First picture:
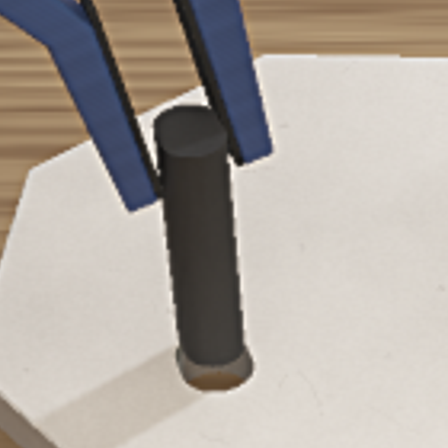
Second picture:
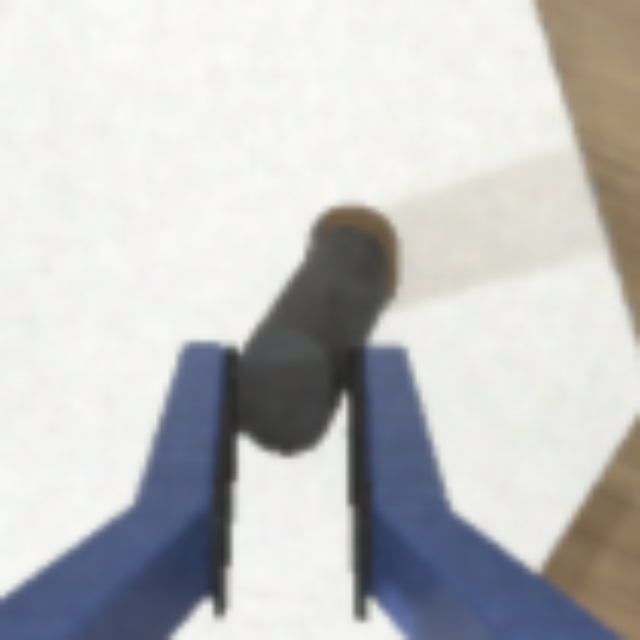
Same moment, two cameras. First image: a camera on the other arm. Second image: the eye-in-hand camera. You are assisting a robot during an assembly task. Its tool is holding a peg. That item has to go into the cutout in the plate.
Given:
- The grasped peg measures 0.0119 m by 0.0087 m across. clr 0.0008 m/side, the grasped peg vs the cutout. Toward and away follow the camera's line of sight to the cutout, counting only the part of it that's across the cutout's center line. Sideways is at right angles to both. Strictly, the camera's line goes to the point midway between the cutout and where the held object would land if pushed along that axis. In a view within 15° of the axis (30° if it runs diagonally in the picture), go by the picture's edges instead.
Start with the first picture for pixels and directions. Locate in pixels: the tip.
[211, 339]

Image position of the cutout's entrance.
[214, 360]

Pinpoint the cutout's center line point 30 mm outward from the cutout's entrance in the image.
[195, 176]

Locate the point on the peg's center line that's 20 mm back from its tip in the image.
[198, 218]

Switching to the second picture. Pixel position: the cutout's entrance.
[352, 263]

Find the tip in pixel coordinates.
[347, 279]

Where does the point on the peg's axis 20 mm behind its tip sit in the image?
[312, 341]

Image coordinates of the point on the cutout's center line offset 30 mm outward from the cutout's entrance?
[298, 358]

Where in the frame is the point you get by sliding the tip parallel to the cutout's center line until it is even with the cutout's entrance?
[351, 271]

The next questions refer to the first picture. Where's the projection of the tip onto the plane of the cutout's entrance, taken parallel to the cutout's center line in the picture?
[212, 357]

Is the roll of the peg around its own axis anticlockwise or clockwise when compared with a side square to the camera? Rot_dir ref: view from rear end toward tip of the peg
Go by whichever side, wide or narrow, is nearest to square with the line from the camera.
anticlockwise
